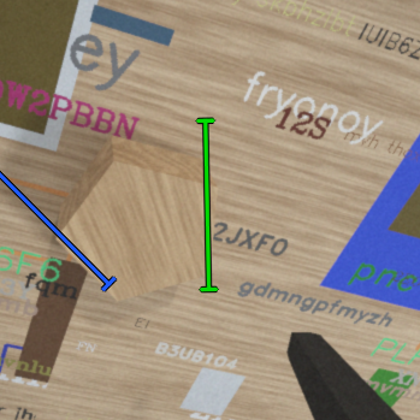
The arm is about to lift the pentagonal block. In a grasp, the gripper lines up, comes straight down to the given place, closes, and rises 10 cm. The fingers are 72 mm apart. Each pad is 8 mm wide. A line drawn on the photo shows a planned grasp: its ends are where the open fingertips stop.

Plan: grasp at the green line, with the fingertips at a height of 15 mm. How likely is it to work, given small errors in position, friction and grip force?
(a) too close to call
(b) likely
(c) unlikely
b
